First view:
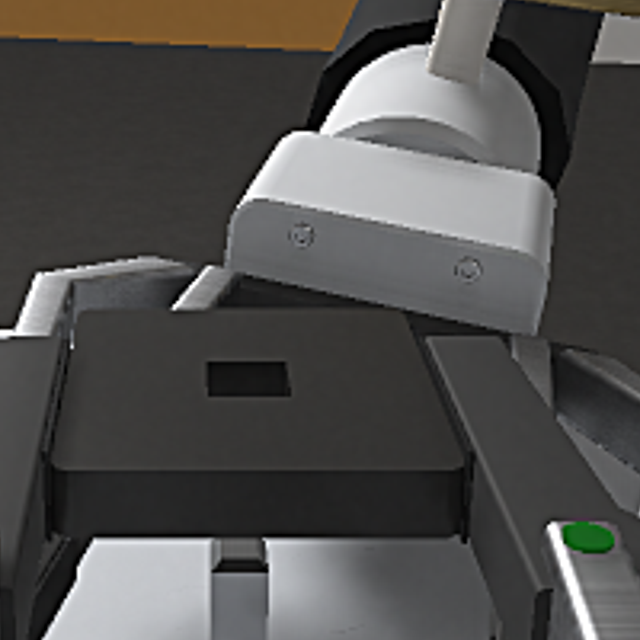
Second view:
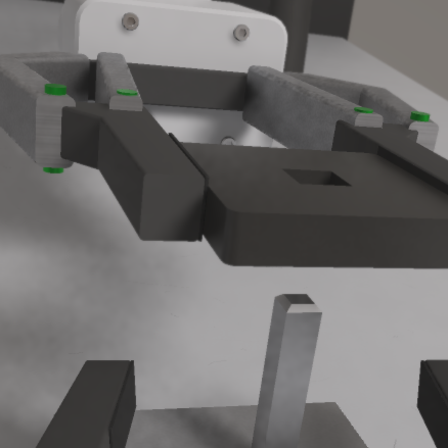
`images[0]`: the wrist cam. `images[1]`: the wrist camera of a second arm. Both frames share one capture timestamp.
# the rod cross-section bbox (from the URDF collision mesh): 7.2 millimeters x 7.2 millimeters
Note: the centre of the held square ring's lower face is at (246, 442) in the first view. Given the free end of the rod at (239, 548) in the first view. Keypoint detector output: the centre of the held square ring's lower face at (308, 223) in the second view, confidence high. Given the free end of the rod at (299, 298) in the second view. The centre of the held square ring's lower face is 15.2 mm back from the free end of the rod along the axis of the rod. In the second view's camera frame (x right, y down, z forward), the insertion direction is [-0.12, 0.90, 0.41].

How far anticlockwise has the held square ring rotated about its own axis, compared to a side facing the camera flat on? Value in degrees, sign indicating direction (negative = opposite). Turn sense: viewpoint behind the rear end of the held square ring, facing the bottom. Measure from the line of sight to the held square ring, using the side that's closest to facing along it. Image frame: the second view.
23

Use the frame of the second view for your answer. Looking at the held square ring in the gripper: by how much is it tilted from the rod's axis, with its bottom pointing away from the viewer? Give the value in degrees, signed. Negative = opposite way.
0
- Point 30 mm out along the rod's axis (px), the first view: (242, 332)
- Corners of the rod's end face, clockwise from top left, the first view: (219, 538), (257, 538), (259, 558), (220, 558)
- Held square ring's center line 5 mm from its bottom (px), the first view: (247, 405)
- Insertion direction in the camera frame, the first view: [0.01, 0.94, 0.34]
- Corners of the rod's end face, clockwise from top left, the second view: (283, 293), (306, 293), (315, 304), (291, 304)
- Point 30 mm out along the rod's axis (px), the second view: (325, 143)
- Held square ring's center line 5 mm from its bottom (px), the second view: (313, 197)
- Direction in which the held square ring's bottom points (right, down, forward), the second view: [-0.12, 0.91, 0.41]
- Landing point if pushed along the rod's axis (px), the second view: (295, 298)
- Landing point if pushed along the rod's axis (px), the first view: (244, 548)
